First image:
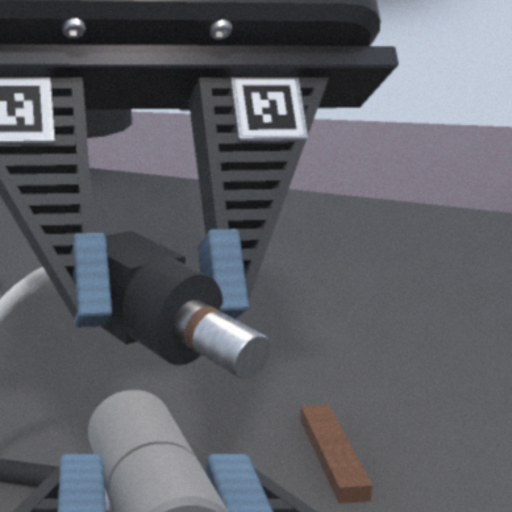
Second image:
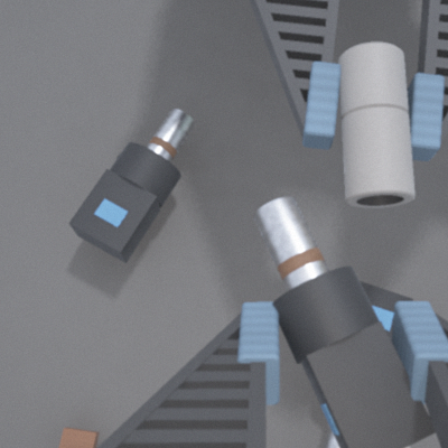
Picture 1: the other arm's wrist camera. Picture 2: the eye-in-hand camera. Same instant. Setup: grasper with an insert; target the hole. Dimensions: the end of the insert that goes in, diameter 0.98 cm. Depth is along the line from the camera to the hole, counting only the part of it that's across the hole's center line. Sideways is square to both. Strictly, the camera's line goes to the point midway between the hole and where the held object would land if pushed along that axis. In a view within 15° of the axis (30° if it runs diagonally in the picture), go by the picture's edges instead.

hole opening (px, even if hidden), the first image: [129, 427]
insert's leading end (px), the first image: [253, 357]
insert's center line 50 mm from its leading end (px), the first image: [111, 275]
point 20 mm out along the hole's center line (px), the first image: [110, 384]
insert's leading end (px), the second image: [273, 207]
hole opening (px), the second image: [380, 200]
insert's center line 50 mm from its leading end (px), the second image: [381, 432]
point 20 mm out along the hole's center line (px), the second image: [385, 285]
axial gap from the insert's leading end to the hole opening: 3.7 mm
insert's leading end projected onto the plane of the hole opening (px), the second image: [273, 190]
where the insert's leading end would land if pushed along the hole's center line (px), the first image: [260, 365]

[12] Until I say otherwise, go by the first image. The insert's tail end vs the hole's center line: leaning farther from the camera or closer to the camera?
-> closer

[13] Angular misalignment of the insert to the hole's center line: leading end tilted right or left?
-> right

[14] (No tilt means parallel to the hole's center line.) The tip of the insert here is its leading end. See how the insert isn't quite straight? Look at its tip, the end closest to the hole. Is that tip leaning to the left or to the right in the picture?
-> Right
